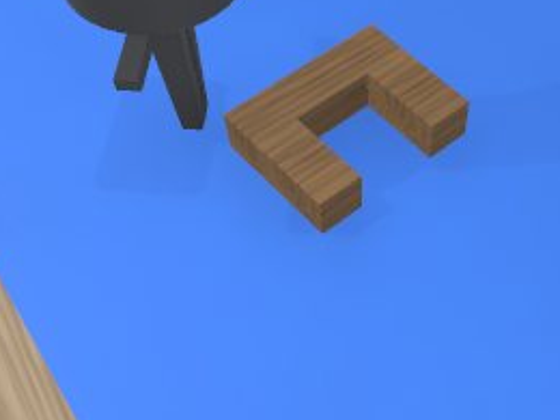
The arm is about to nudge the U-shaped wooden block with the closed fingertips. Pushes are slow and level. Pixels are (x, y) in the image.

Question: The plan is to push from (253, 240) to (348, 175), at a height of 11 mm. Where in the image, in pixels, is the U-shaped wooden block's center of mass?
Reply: (340, 117)

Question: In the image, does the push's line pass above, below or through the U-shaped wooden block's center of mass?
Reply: Below it

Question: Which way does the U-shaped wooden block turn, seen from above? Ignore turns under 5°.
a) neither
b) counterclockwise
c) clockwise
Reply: b
